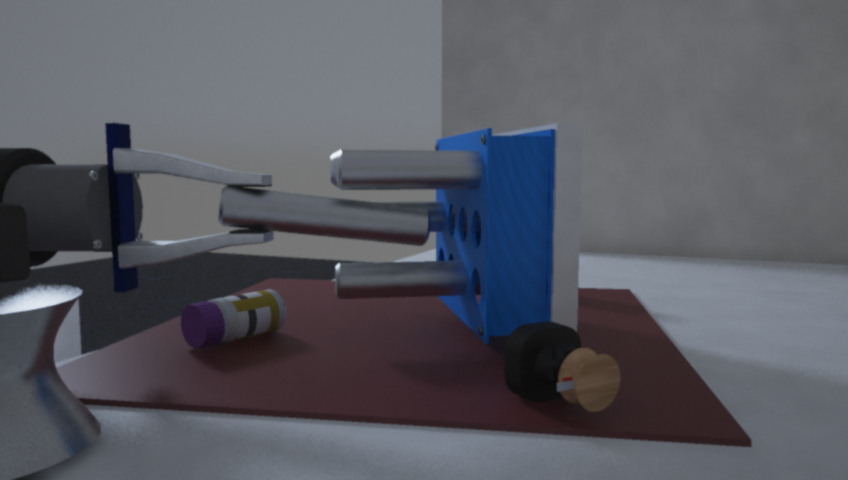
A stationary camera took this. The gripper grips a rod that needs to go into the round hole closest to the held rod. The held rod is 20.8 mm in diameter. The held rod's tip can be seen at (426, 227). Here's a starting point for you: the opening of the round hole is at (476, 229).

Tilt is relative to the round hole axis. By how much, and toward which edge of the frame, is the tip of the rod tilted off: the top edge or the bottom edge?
6.7° toward the bottom edge

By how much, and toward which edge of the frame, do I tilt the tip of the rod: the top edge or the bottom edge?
6.7° toward the top edge

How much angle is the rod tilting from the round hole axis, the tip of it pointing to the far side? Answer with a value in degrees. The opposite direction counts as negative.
3.8
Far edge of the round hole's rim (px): (471, 229)
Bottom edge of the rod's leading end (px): (425, 242)
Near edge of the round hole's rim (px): (481, 229)
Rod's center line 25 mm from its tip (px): (381, 222)
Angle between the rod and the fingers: 21.4 deg
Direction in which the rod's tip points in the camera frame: [0.97, 0.10, 0.23]
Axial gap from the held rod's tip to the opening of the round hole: 2.62 cm
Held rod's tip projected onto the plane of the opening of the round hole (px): (473, 227)
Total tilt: 7.7 deg
